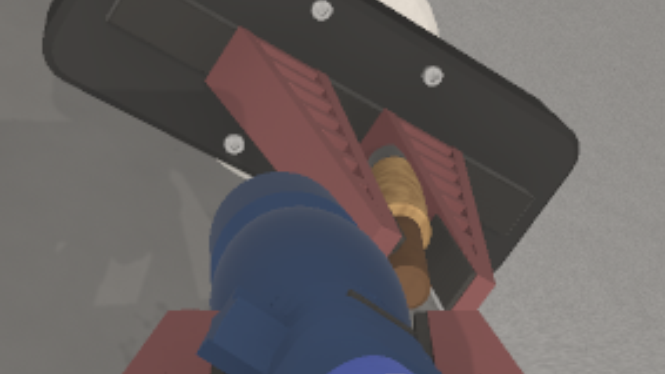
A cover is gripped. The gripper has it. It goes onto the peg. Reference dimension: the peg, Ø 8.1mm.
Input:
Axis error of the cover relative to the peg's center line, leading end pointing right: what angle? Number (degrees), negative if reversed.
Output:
-8

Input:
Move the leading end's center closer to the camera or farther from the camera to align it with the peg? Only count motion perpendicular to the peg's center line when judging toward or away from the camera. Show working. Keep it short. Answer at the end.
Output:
Leading end at (279, 240), peg at (407, 290)
Gap along the axis ≈ 29.7 mm
Pushed straight on, it lands at (292, 175)
Its miss has a component of 113.5 px closer to the camera
Scale that way ≈ 5.67 px/mm
Offset = 113.5 / 5.67 = 20.0 mm
Answer: farther

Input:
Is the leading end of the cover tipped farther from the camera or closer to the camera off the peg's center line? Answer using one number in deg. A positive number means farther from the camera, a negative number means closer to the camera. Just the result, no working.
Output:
10
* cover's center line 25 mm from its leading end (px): (295, 282)
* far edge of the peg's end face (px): (406, 307)
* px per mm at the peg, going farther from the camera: 5.5
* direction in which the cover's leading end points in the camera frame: [-0.12, -0.07, 0.99]
